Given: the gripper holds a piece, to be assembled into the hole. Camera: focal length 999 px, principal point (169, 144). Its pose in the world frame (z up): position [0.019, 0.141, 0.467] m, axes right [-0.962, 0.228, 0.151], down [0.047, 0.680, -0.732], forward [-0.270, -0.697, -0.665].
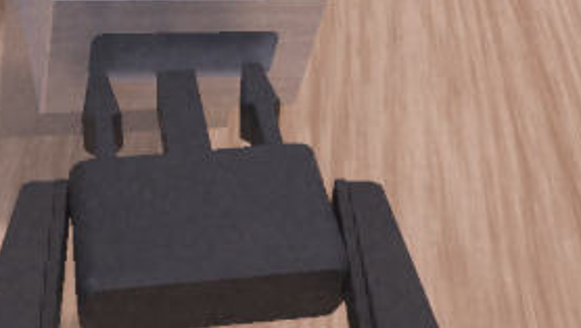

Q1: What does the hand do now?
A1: Tilt the piece's back end 6 deg right and 3 deg away from the camera, pivoting on its leading end. Roll it 9 deg clockwise, as seen from its back end. Move the piece 2.7 mm right and 1.0 mm towards the camera. Then slide it straight in.

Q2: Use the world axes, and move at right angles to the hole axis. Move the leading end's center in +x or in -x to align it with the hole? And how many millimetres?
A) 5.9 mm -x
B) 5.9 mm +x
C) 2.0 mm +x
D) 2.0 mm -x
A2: D

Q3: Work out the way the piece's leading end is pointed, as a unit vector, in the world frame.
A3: [-0.12, -0.99, -0.01]

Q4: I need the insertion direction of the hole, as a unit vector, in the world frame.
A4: [0.00, -1.00, 0.00]

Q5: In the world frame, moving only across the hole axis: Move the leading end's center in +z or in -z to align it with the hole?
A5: +z
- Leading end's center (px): (174, 88)
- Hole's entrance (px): (184, 56)
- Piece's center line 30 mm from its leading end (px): (208, 264)
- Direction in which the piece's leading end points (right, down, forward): [-0.12, -0.67, 0.73]
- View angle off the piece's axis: 40 deg
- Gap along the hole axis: 4.3 mm
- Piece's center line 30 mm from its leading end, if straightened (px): (238, 264)
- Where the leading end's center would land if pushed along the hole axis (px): (167, 68)
